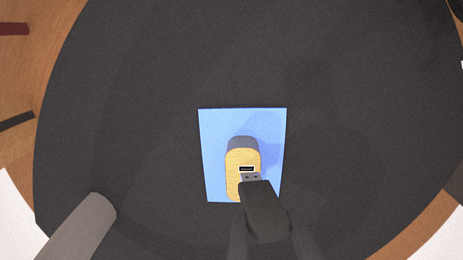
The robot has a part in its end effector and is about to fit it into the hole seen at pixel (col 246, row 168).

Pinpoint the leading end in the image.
[249, 175]
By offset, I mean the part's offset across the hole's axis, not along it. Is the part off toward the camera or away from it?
toward
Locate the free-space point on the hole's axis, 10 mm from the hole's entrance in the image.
[246, 175]
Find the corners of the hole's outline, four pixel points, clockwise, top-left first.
[239, 166], [254, 166], [253, 171], [239, 171]
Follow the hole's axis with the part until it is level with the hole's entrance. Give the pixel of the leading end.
[247, 151]
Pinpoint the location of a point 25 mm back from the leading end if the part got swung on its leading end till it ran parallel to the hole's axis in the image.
[250, 200]
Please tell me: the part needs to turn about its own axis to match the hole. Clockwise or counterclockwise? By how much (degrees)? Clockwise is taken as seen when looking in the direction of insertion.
2 deg counterclockwise
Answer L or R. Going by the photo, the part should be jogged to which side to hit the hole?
L
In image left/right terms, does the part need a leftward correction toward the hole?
Yes
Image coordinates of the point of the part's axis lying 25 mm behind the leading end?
[259, 200]
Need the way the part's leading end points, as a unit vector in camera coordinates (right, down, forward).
[-0.12, -0.31, 0.94]
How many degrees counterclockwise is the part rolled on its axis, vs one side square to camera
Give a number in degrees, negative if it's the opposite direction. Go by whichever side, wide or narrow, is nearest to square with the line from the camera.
-21
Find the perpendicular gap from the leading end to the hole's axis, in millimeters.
16.0
